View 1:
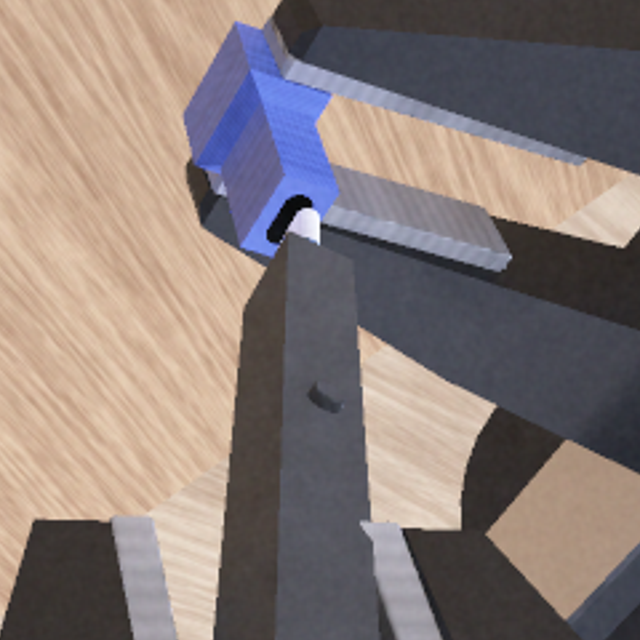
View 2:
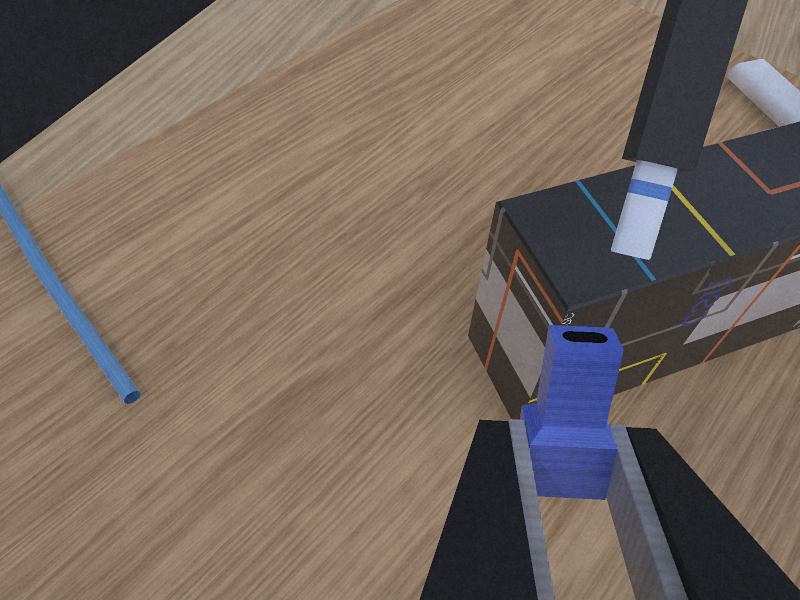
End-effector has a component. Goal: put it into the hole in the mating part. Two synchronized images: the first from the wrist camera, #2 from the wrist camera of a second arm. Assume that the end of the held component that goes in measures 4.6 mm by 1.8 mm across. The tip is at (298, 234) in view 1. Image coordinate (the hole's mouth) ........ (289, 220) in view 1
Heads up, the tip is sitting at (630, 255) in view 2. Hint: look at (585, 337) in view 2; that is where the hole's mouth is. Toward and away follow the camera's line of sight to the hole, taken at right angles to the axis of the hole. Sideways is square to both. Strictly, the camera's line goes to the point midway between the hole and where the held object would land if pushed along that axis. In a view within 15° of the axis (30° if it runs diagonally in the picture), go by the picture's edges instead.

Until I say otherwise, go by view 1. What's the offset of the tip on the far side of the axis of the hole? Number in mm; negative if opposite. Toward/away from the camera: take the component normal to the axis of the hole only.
-5.6

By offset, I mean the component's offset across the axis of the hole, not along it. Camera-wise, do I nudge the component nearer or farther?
farther

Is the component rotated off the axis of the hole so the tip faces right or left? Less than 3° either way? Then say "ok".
right

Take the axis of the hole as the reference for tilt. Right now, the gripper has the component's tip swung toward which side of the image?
Right

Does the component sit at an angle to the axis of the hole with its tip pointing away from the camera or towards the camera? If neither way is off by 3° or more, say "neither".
away

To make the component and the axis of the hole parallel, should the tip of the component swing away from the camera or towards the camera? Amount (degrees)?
towards, 19°
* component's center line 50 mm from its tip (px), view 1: (293, 576)
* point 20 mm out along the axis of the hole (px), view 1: (338, 380)
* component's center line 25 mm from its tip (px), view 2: (696, 31)
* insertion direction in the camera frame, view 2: [-0.02, 0.88, 0.47]
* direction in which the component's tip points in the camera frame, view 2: [-0.22, 0.96, 0.19]
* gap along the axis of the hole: 9.2 mm
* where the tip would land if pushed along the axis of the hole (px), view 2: (615, 324)
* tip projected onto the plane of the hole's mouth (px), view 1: (277, 166)

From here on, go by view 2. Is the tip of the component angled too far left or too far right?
Too far left

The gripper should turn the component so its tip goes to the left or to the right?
So the tip goes to the right.

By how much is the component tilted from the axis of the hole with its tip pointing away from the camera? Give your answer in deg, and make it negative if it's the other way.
-20

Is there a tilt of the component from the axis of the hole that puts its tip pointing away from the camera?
no
